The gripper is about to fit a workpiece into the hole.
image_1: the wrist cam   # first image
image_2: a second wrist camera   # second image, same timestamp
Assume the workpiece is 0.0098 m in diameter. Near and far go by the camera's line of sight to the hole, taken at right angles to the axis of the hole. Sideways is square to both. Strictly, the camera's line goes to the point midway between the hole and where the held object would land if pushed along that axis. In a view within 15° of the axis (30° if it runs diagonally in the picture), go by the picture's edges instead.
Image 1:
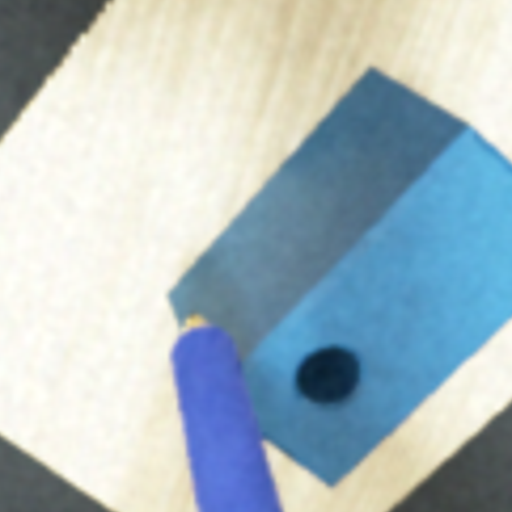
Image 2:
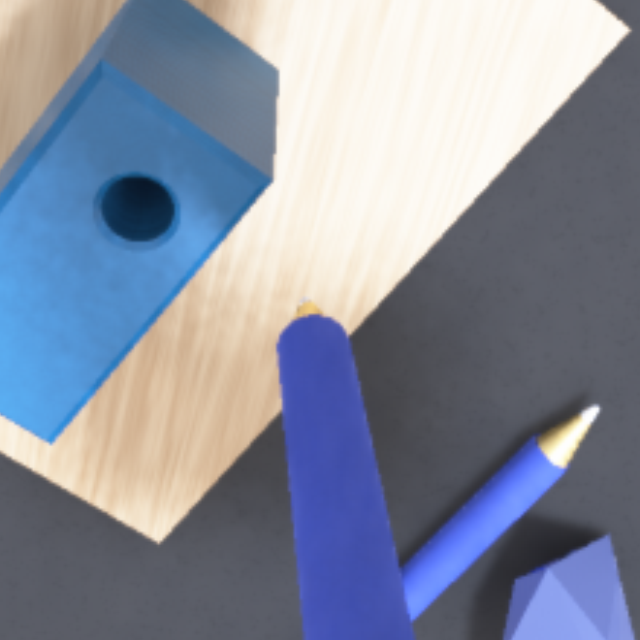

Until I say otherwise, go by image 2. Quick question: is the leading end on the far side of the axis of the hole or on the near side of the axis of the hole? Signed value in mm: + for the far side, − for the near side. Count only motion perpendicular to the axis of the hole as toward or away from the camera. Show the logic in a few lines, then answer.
Image 2: leading end at [305, 299], hole at [136, 212]
Image 1: leading end at [193, 315], hole at [330, 378]
Let g be the gap along the axis, d the offset away from image 2's camera, and s the offset to the right in image 2
s ≈ 25.7 mm
In image 2 it looks 5.2 mm out along the axis: 0.44 g + 0.88 d - 0.16 s = 5.2
In image 1 it looks -19.8 mm out along the axis: 0.49 g - 0.62 d - 0.61 s = -19.8
Solving: g = 3.0 mm, d = 9.1 mm
Answer: 9.1
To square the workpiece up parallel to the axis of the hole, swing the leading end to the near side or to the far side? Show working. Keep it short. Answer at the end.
Leading end at [305, 299]
50 mm back along its center line: [339, 511]
If it were straight, that would be at [308, 533]
The difference has a component of 24.0 px to the near side
At about 7.69 px/mm, that's 24.0 / 7.69 = 3.1 mm
Its rear end leans asin(3.1 / 50) = 4° that way, so its leading end points to the far side
Answer: near side
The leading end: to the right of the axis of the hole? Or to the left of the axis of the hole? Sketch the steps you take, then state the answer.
Leading end at [305, 299], hole at [136, 212]
Gap along the axis ≈ 3.0 mm
Pushed straight in, it lands at [305, 288]
Its miss has a component of 177.6 px right
Scale that way ≈ 6.91 px/mm
Offset = 177.6 / 6.91 = 25.7 mm
Answer: right
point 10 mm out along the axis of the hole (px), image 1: [347, 404]
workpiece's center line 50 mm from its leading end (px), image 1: [232, 481]
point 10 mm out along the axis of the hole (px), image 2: [127, 243]
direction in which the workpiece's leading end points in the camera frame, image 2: [-0.11, -0.34, 0.93]
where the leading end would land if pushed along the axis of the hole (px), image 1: [190, 309]
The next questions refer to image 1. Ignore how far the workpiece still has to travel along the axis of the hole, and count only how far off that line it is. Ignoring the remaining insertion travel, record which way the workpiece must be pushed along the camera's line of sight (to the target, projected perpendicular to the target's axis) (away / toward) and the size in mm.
Away, 23.5 mm
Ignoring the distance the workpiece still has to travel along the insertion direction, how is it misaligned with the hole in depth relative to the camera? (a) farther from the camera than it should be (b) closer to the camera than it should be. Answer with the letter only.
b
